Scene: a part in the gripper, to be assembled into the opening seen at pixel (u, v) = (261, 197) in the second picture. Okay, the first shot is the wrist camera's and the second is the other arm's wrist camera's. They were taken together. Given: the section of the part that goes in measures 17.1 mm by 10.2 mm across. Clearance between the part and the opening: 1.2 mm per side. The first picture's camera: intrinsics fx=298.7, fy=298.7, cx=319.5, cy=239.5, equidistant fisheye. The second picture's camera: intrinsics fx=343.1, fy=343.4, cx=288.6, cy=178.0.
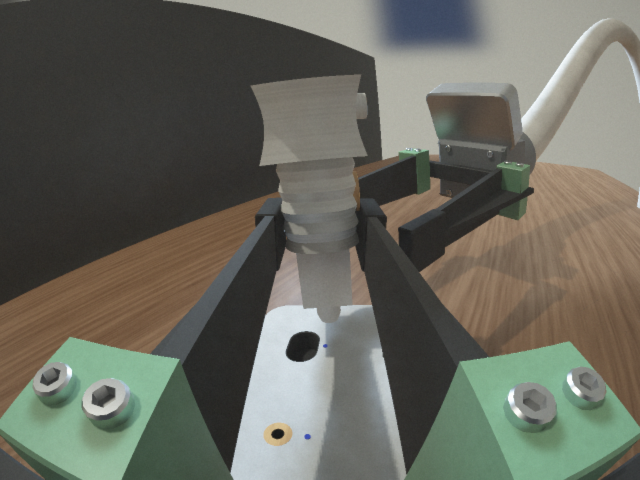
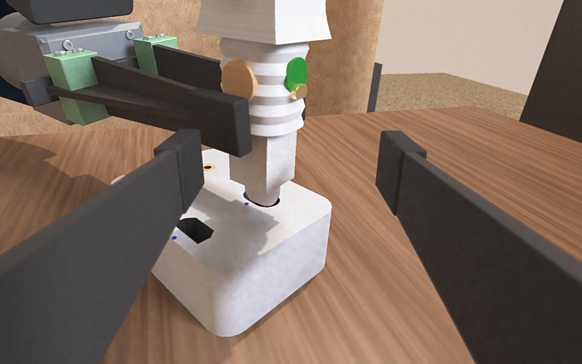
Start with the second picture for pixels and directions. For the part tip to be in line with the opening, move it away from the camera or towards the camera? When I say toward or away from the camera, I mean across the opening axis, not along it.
Away

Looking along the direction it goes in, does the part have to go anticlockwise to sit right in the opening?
No
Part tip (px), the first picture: (329, 314)
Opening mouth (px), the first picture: (303, 345)
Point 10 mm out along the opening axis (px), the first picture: (300, 327)
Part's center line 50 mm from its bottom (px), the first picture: (319, 202)
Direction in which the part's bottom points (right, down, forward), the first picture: [0.09, 0.93, 0.35]
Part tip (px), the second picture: (262, 199)
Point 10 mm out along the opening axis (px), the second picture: (261, 179)
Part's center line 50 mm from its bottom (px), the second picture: (263, 86)
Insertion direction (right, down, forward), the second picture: [-0.05, 0.89, 0.46]
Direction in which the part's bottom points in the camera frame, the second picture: [-0.05, 0.89, 0.46]
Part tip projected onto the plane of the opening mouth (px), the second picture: (261, 215)
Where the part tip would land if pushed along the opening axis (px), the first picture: (330, 329)
